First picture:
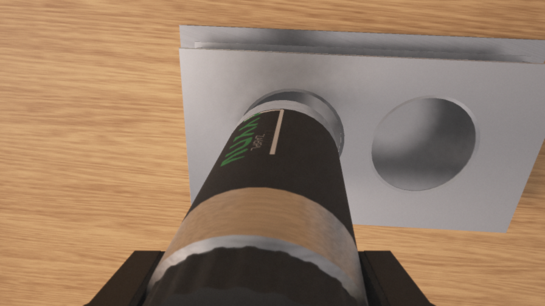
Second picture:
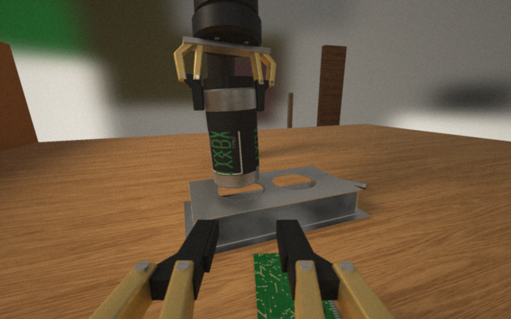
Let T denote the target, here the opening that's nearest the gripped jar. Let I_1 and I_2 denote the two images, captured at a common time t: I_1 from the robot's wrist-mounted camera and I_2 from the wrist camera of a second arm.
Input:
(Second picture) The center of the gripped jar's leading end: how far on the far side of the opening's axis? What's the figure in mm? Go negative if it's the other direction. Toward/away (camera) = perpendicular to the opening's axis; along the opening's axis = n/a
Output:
-0.8
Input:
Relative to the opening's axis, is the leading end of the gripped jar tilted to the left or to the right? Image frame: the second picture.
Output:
Right
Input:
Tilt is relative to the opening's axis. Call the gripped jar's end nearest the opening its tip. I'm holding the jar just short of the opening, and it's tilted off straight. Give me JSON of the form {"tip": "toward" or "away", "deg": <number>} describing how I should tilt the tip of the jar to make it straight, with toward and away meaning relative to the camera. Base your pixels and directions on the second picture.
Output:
{"tip": "toward", "deg": 2}
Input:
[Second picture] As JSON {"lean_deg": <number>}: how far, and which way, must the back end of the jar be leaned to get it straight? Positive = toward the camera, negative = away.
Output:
{"lean_deg": -2}
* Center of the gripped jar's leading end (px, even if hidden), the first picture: (283, 150)
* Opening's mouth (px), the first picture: (290, 141)
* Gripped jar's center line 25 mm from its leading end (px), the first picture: (280, 170)
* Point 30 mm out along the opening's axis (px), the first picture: (290, 161)
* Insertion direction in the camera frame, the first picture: [0.05, -0.41, 0.91]
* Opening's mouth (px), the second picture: (240, 188)
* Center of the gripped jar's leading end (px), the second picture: (237, 178)
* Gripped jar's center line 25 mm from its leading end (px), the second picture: (235, 161)
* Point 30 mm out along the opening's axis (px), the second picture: (239, 168)
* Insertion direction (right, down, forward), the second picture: [0.01, 0.96, 0.27]
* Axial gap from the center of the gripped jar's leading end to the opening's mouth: 15.5 mm
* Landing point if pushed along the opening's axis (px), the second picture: (237, 189)
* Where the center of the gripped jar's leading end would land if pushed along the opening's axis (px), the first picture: (283, 140)
